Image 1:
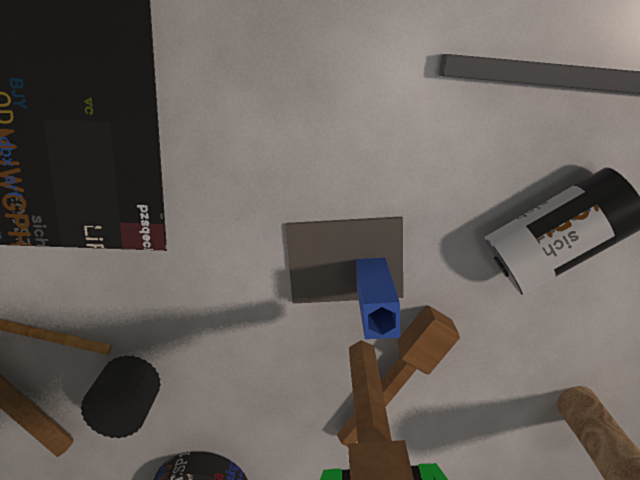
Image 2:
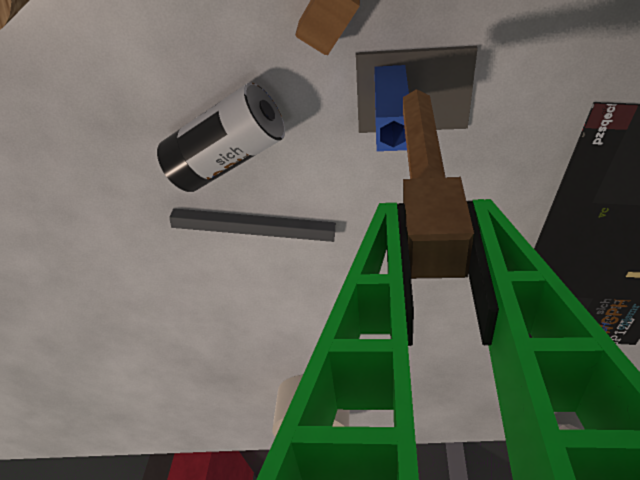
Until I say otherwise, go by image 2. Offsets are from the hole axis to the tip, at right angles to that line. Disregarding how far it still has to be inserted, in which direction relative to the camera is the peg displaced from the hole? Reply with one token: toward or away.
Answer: toward

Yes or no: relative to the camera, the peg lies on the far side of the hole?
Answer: No

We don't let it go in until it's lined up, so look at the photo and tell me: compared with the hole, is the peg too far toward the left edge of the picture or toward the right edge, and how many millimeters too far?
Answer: Toward the right edge, 9 mm

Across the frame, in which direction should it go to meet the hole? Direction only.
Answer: left

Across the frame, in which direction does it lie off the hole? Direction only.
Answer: right
